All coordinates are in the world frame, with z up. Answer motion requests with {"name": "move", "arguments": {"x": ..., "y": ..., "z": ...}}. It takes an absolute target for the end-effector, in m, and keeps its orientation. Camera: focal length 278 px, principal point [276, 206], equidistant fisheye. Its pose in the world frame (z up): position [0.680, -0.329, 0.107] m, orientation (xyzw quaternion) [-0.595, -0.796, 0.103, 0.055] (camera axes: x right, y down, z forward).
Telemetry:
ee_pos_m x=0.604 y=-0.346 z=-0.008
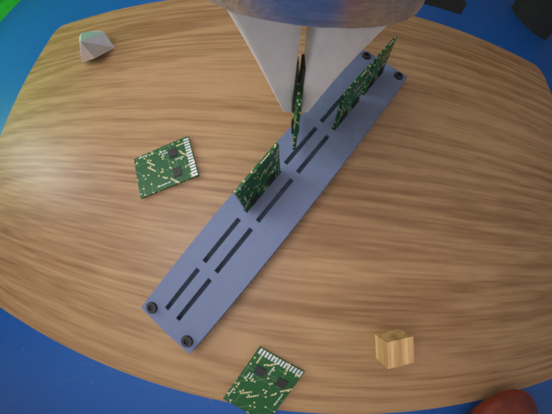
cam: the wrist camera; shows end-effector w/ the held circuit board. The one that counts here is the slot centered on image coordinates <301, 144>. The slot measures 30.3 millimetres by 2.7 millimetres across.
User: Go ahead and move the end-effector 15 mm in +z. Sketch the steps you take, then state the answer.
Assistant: Now at x=0.604 y=-0.346 z=-0.008
Move by x=0.000 y=0.000 z=0.015
x: 0.604 + 0.000 = 0.604
y: -0.346 + 0.000 = -0.346
z: -0.008 + 0.015 = 0.007
Answer: {"name": "move", "arguments": {"x": 0.604, "y": -0.346, "z": 0.007}}
